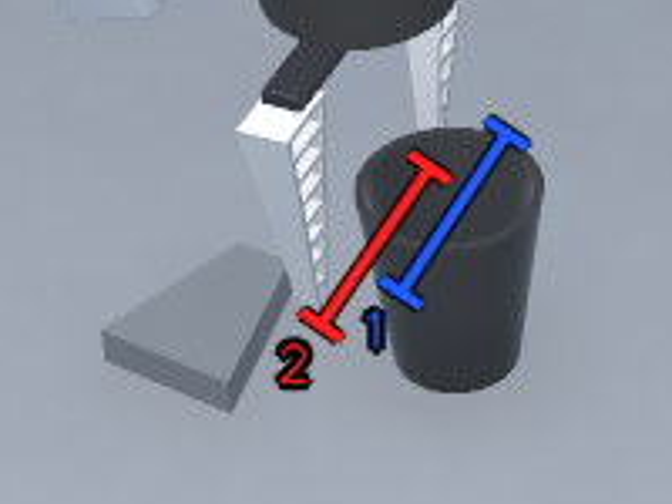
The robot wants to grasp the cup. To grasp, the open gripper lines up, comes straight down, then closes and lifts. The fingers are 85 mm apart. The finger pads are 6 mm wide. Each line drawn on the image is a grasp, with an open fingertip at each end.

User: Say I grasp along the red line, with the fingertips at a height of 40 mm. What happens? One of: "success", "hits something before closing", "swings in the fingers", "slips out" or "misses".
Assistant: slips out
